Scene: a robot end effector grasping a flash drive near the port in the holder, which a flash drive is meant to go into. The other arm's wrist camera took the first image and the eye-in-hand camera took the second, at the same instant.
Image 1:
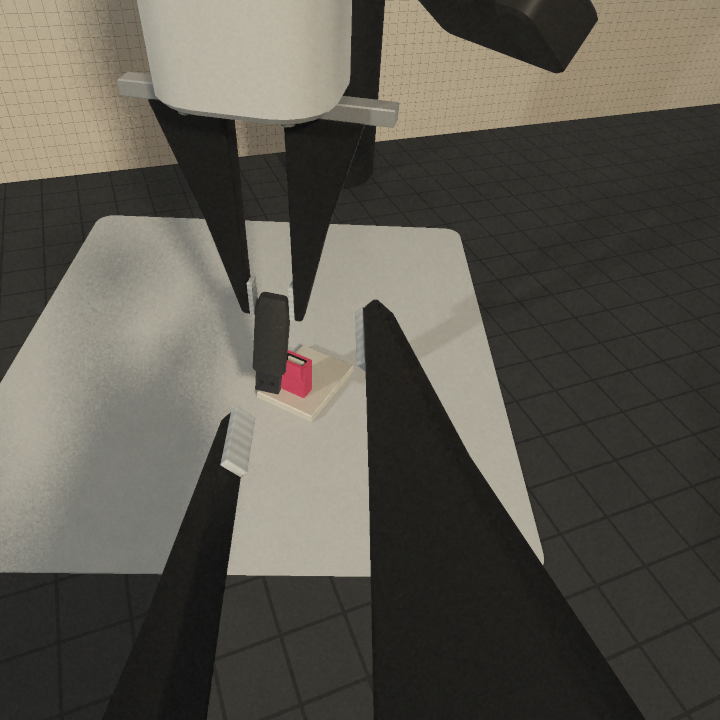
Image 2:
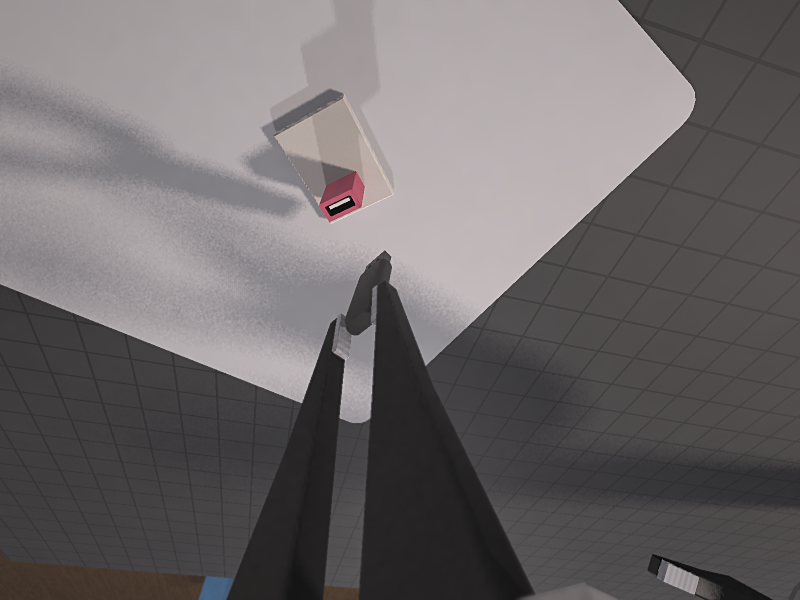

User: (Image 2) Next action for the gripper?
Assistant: Tilt the flash drive's back end 6° right and 8° away from the camera, pivoting on its tip. Roll it 18° clockwise, as seen from its back end. Move the flash drive 20.2 mm left and 21.6 mm toward the camera. Then slide it straight in.
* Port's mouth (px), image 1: (295, 359)
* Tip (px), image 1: (268, 389)
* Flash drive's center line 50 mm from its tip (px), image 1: (273, 301)
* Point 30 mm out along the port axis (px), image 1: (294, 314)
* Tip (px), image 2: (378, 261)
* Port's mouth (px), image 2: (340, 206)
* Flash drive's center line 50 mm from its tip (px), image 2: (362, 319)
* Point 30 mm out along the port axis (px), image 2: (330, 240)
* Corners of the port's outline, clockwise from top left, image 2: (324, 207), (350, 194), (356, 205), (330, 216)
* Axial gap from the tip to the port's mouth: 4.1 mm
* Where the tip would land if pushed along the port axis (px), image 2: (379, 256)
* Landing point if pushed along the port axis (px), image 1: (268, 395)
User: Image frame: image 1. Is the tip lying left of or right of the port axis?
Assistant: Left
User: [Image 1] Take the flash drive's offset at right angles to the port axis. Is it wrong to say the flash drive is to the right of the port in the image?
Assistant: Yes
